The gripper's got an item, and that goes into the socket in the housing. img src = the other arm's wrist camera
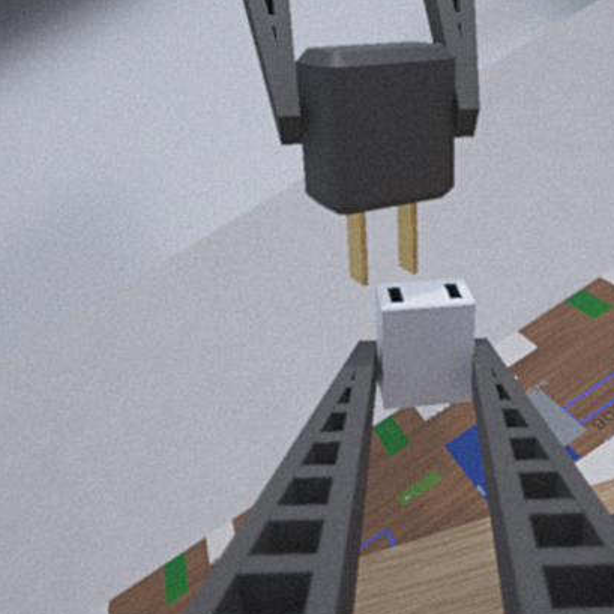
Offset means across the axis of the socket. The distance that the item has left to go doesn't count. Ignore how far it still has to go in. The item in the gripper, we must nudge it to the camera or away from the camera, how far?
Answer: To the camera, 7.3 mm.
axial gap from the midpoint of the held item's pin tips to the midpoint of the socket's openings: 0.5 mm
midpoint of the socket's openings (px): (424, 292)
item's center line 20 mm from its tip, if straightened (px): (382, 191)
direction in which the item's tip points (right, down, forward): [0.01, 0.92, 0.39]
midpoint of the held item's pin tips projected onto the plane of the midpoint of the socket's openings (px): (384, 278)
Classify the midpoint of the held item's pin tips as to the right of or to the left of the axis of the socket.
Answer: left
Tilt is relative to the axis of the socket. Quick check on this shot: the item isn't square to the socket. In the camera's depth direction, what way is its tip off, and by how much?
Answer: Toward the camera, 5°
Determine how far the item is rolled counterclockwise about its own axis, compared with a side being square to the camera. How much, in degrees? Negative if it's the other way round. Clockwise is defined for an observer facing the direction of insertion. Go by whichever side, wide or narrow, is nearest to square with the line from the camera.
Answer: +29
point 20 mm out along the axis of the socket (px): (425, 206)
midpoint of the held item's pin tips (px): (384, 276)
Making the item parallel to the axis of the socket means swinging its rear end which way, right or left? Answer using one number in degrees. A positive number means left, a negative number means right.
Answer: -1
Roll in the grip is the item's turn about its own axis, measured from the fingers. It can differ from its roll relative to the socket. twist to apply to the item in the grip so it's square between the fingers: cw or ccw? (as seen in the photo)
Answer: cw
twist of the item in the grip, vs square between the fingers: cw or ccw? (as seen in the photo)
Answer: ccw
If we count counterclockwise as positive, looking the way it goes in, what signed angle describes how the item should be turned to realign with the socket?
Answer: -22°
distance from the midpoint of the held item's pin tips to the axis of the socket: 11.5 mm
